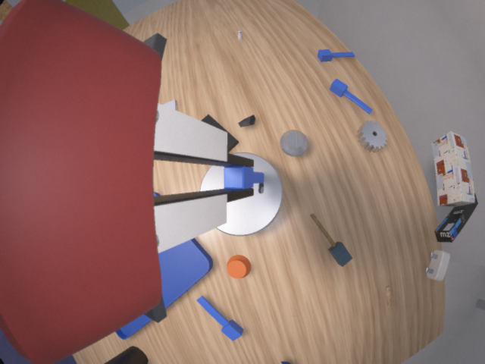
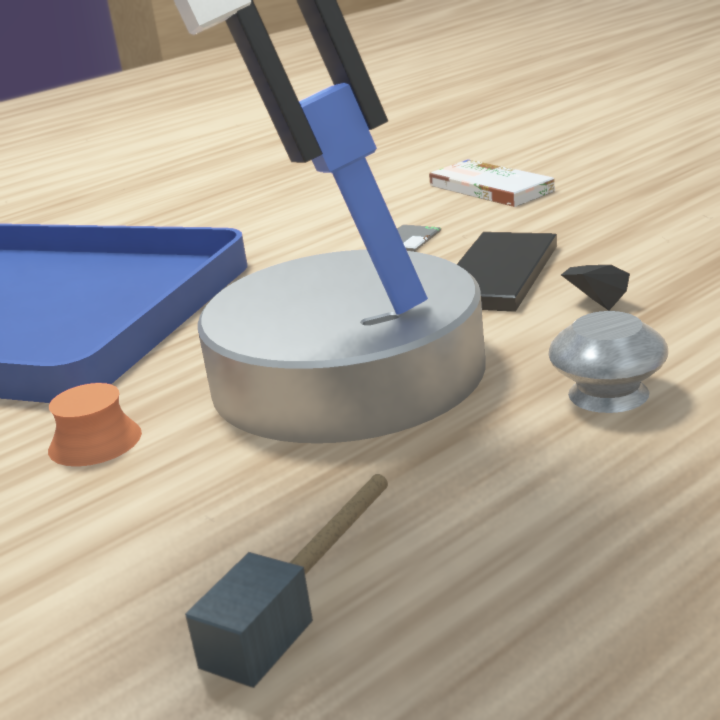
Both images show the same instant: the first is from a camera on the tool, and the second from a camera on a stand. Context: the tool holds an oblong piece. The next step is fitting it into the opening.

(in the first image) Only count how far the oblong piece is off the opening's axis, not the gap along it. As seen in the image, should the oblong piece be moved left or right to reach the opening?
Left

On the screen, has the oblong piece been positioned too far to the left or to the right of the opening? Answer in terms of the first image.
It has been positioned too far to the right.

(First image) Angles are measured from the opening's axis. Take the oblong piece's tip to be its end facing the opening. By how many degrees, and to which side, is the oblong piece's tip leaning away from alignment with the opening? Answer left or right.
14 degrees, right

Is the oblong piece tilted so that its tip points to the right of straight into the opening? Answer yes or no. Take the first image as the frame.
yes

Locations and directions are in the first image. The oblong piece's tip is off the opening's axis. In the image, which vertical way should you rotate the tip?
Down

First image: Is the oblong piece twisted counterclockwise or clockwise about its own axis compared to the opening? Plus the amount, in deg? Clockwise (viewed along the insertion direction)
1° counterclockwise

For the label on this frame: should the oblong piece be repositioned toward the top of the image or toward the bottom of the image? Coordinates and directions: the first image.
Bottom

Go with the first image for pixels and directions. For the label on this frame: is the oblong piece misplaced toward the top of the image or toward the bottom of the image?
Top

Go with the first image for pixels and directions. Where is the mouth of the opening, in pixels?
(261, 187)

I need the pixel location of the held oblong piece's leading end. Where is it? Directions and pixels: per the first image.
(262, 177)

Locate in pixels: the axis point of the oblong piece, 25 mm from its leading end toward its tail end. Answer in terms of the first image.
(254, 177)

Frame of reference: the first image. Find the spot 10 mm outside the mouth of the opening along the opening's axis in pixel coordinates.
(260, 185)

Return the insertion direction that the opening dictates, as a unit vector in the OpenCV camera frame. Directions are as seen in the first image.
[0.14, 0.22, 0.97]

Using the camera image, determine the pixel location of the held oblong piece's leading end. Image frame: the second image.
(411, 306)

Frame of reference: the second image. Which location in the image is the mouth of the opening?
(380, 318)

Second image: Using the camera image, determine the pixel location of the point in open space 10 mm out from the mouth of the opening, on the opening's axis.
(376, 289)

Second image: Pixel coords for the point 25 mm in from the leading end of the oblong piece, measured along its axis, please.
(380, 235)

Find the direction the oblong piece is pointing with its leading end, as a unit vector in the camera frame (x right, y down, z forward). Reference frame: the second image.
[0.41, 0.87, 0.29]

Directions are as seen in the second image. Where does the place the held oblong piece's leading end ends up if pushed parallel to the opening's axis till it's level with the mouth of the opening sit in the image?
(412, 311)

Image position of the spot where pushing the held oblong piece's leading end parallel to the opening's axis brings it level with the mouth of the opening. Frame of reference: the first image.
(262, 177)

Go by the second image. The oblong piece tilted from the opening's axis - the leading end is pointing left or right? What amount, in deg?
17° right

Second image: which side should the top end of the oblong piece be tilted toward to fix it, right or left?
right
